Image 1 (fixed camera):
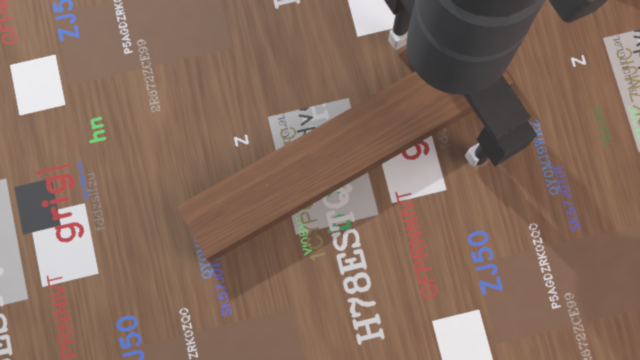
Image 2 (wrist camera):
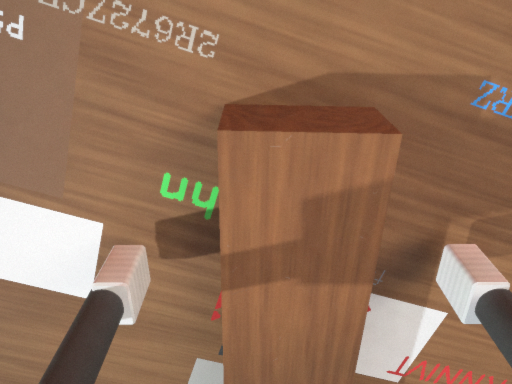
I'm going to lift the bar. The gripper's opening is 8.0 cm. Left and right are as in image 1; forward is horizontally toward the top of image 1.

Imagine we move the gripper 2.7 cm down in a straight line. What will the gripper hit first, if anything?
The table
